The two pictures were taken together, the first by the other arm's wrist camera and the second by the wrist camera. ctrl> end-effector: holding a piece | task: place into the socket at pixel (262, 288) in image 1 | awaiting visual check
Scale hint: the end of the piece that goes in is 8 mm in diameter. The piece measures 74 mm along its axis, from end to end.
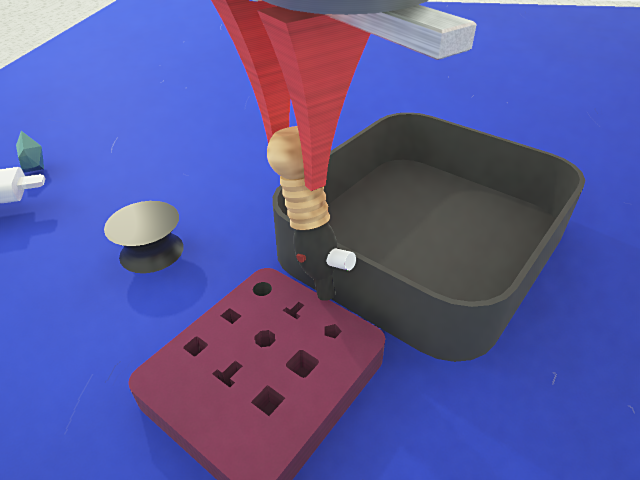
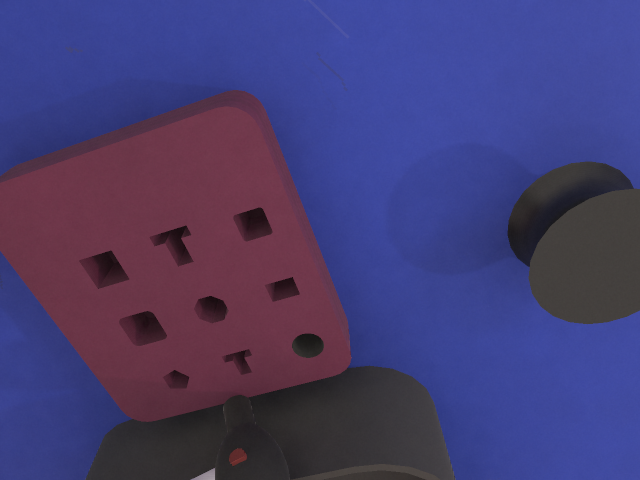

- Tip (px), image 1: (326, 295)
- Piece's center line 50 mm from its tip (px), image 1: (303, 190)
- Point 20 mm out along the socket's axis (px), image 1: (258, 256)
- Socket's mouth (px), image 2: (308, 345)
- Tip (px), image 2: (236, 405)
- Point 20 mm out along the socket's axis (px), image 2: (307, 403)
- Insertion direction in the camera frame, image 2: [-0.01, -0.50, 0.87]
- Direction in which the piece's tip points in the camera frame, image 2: [-0.29, -0.46, 0.84]
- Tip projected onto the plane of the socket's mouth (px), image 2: (237, 401)
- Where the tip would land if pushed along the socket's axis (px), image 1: (326, 297)
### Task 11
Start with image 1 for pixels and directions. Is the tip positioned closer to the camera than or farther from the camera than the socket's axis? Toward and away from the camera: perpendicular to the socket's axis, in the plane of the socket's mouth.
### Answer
Closer
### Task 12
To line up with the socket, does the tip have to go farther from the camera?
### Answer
Yes
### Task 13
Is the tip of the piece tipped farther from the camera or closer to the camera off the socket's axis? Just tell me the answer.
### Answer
Closer
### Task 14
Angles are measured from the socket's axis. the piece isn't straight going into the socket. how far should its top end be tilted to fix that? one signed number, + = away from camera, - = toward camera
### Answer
-14°
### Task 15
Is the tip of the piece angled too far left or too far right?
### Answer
Too far right
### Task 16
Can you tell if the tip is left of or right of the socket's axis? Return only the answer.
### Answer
Right
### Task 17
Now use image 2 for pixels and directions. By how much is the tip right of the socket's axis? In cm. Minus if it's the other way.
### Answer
-1.80
